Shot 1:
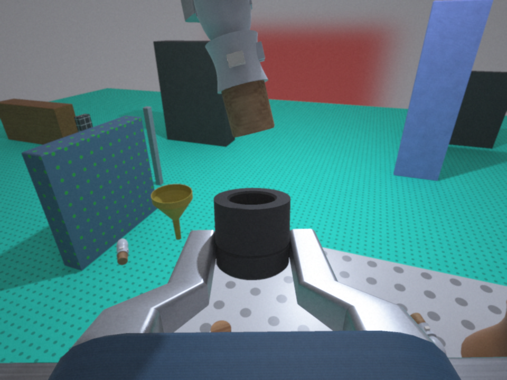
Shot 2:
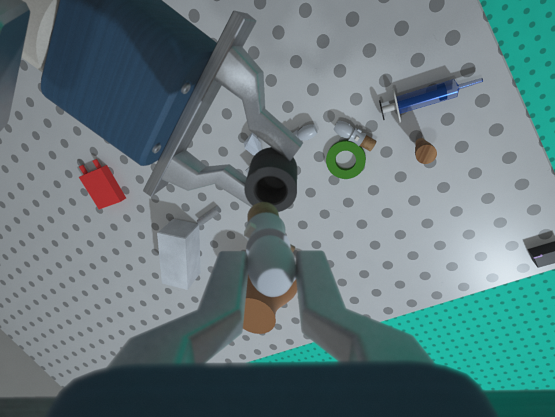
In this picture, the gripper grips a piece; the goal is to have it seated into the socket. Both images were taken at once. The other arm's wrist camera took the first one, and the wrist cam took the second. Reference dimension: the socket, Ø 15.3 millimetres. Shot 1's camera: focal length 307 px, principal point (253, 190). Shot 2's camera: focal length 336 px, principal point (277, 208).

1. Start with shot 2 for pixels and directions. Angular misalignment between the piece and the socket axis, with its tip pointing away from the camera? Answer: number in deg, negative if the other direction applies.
+11
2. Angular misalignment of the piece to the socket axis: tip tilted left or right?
Left
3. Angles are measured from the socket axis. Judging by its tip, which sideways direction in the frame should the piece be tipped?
Right
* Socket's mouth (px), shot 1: (252, 197)
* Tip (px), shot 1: (254, 132)
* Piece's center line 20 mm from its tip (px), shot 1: (237, 65)
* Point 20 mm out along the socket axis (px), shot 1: (251, 136)
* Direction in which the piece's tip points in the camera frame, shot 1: [0.24, 0.95, 0.21]
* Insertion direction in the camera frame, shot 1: [0.01, 0.97, 0.26]
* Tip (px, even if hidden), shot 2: (262, 216)
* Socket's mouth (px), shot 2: (270, 191)
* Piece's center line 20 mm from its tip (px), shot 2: (266, 238)
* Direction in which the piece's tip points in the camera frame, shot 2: [-0.11, -0.40, 0.91]
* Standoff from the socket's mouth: 21 mm
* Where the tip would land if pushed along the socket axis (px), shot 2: (266, 190)
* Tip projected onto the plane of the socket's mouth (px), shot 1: (254, 198)
